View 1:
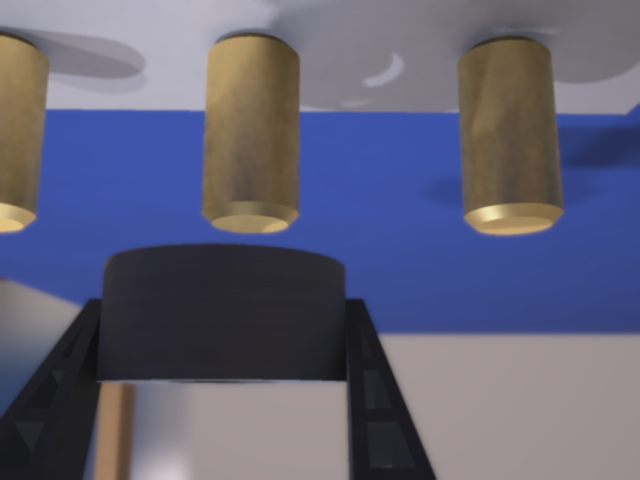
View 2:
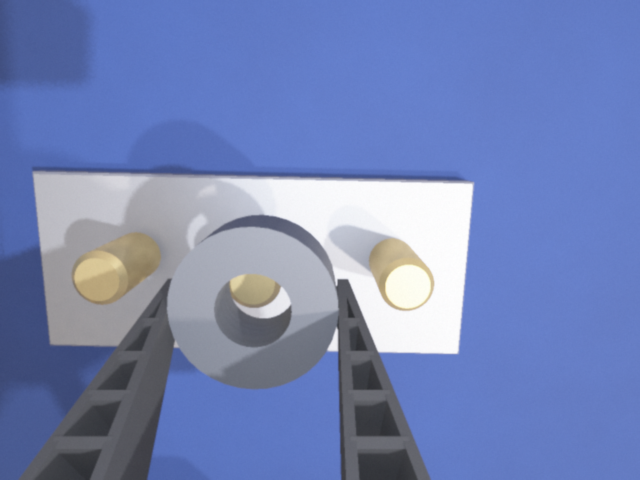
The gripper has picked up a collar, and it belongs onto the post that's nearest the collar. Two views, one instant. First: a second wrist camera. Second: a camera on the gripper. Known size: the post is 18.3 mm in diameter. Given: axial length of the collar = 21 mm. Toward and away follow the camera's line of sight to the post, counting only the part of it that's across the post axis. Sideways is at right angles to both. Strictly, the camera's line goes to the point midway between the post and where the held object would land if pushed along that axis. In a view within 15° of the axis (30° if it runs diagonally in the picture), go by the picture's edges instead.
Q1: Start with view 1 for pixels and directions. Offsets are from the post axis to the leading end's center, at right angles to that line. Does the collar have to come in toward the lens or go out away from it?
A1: in
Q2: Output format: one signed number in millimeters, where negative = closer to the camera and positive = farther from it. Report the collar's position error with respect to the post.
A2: 1.9
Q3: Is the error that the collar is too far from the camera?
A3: Yes
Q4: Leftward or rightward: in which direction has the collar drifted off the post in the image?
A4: Leftward
